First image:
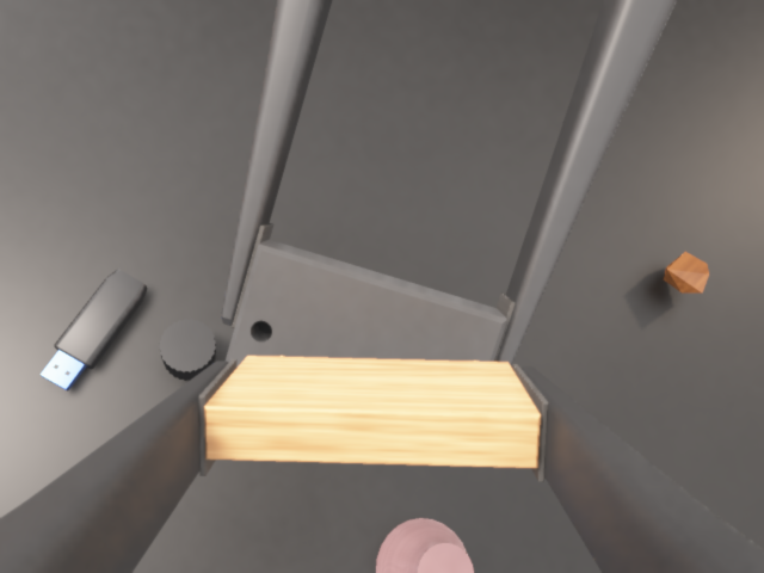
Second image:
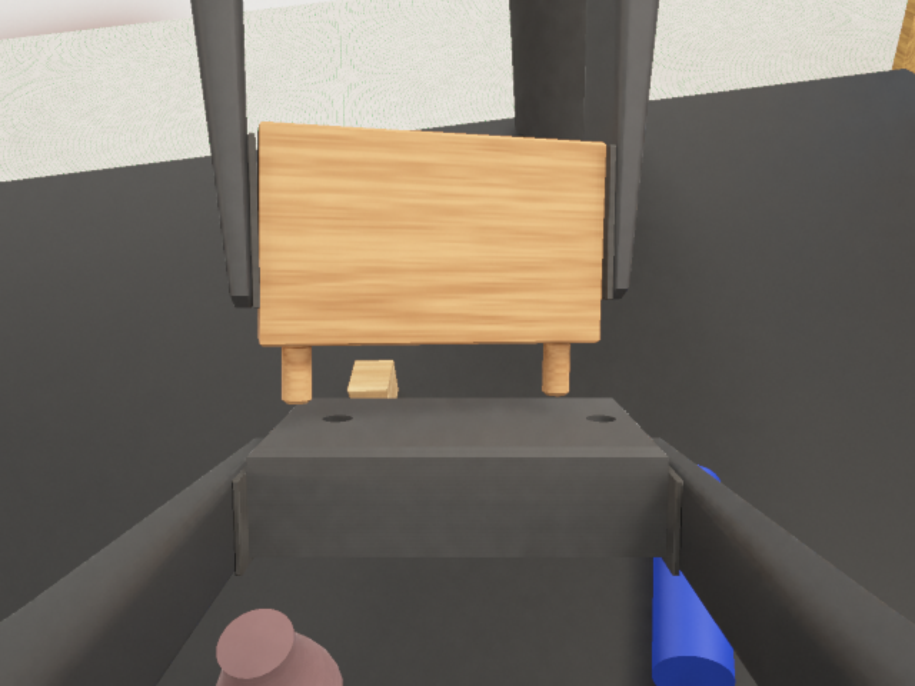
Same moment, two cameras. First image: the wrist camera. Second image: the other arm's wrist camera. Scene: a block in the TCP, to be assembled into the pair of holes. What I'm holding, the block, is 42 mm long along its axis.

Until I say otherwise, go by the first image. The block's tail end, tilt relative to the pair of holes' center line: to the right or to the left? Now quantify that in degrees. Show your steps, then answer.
Leading end at (378, 367)
30 mm back along its center line: (373, 412)
If it were straight, that would be at (377, 409)
The difference has a component of 4.2 px to the left
At about 5.5 px/mm, that's 4.2 / 5.5 = 0.8 mm
Its tail end leans asin(0.8 / 30) = 2° that way, so its leading end points to the right
So: 2° left
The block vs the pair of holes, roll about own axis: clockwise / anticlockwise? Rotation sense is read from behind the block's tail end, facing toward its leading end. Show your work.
Across its leading end, its midline runs from (272, 364) to (484, 369)
Matched to the pair of holes, that would run from (276, 336) to (479, 397)
So it's rolled about 16° anticlockwise
So: Anticlockwise
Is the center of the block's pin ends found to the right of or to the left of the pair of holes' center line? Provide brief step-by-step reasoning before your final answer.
Leading end at (378, 367), pair of holes at (352, 358)
Gap along the axis ≈ 3.5 mm
Pushed straight in, it lands at (378, 363)
Its miss has a component of 26.3 px to the right
Scale that way ≈ 4.32 px/mm
Offset = 26.3 / 4.32 = 6.1 mm
So: Right
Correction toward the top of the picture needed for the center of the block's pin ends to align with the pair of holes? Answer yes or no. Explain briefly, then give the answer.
Leading end at (378, 367), pair of holes at (352, 358)
Gap along the axis ≈ 3.5 mm
Pushed straight in, it lands at (378, 363)
Its miss has a component of 5.0 px toward the bottom of the picture
Scale that way ≈ 4.22 px/mm
Offset = 5.0 / 4.22 = 1.2 mm
So: Yes
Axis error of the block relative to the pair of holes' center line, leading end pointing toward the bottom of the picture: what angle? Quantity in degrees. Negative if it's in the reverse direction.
-1
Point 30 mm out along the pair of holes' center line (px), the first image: (345, 397)
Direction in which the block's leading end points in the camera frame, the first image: [0.02, -0.14, 0.99]
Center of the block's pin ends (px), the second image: (431, 398)
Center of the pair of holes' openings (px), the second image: (469, 418)
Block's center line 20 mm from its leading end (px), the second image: (433, 276)
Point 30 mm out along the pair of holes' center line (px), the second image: (469, 235)
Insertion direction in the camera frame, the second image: [0.00, 0.99, 0.12]
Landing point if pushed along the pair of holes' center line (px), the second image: (432, 419)
